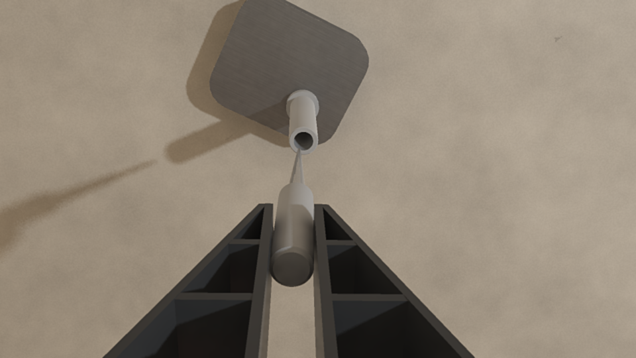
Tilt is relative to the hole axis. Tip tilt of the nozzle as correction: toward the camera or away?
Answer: As correction, the tip should be tilted 2° toward the camera.
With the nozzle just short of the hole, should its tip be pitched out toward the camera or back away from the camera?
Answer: Out toward the camera
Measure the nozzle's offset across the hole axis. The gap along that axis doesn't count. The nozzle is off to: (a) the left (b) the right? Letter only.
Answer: a
